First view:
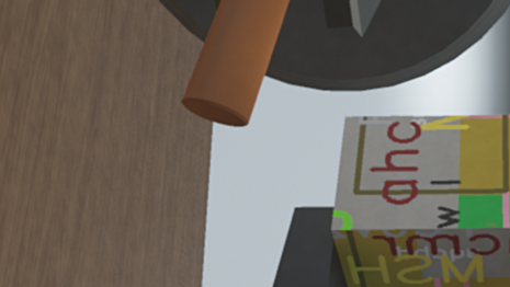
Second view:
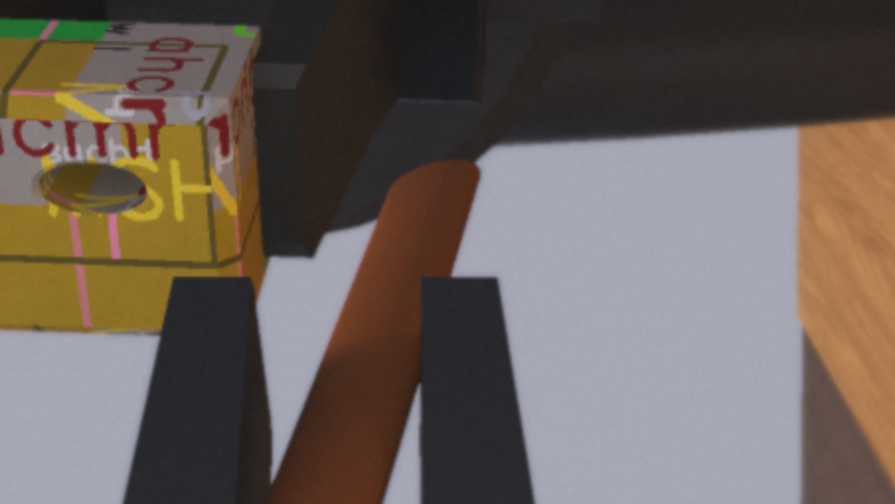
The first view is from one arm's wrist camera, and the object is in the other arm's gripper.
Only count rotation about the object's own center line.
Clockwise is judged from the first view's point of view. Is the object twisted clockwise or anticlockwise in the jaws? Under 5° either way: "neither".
clockwise
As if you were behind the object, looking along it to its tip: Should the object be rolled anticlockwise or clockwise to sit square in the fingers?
clockwise
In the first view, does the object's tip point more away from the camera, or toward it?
toward
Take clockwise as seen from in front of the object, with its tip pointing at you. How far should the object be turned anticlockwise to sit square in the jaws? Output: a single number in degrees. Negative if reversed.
24
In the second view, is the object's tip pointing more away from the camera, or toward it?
away
